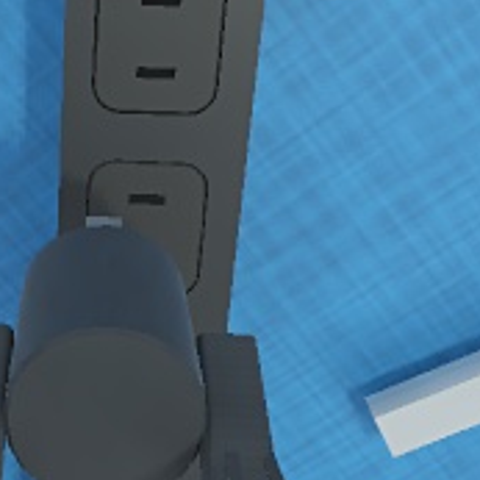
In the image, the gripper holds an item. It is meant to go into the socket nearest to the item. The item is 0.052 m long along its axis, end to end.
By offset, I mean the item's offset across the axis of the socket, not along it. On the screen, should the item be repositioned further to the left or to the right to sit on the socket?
It should be repositioned further to the right.
